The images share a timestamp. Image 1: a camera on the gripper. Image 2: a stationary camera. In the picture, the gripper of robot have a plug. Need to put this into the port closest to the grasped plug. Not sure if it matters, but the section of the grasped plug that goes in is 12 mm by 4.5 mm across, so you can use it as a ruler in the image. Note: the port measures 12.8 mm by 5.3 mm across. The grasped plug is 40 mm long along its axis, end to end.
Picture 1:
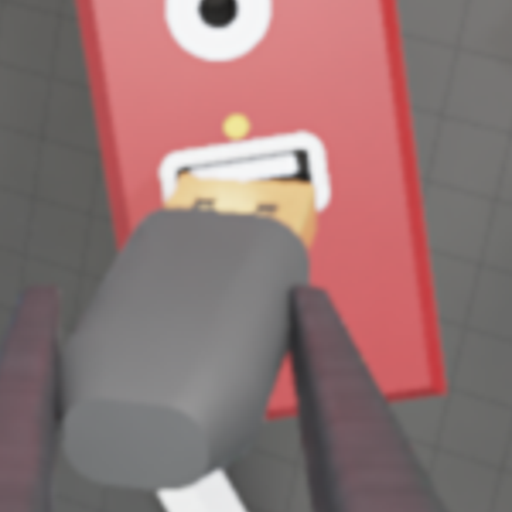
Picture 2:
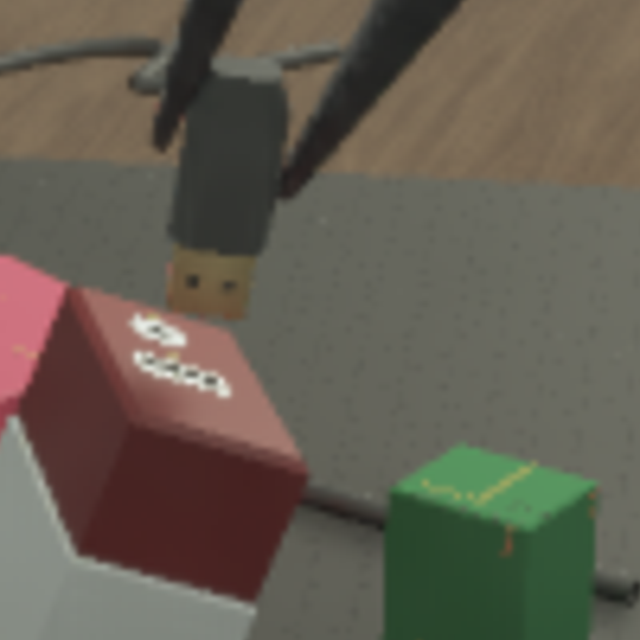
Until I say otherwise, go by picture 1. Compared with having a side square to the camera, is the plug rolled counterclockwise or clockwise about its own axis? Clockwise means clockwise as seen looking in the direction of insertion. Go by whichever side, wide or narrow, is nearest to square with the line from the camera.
Counterclockwise
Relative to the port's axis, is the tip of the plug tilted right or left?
Right
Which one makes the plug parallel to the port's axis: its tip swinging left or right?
Left
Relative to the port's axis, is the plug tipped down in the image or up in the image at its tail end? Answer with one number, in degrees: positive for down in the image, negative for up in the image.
11
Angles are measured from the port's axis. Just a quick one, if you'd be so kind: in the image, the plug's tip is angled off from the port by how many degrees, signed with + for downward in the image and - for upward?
-11°
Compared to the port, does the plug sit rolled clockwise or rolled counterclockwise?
Clockwise
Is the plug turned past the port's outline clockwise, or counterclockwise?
clockwise
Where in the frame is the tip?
(248, 201)
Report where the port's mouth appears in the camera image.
(244, 183)
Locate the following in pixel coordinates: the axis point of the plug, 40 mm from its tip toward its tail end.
(135, 443)
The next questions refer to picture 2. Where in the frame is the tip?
(205, 309)
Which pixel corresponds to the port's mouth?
(180, 373)
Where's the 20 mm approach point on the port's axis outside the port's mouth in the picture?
(230, 254)
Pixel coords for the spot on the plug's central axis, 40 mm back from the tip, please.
(246, 69)
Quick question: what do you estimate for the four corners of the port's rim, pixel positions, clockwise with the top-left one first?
(138, 354), (215, 377), (223, 391), (145, 368)
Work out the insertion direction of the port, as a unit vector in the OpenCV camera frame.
[-0.37, 0.88, 0.30]
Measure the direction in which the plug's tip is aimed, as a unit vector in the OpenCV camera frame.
[-0.14, 0.85, 0.50]
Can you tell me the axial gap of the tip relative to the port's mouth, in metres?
0.0104 m
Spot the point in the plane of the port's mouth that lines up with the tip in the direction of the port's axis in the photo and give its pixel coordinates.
(179, 371)
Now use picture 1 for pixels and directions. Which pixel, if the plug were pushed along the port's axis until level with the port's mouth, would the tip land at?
(243, 175)
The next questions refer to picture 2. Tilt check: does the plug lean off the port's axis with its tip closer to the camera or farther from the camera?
Farther
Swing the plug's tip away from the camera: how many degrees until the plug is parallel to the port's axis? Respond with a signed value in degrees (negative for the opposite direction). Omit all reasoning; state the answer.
-13
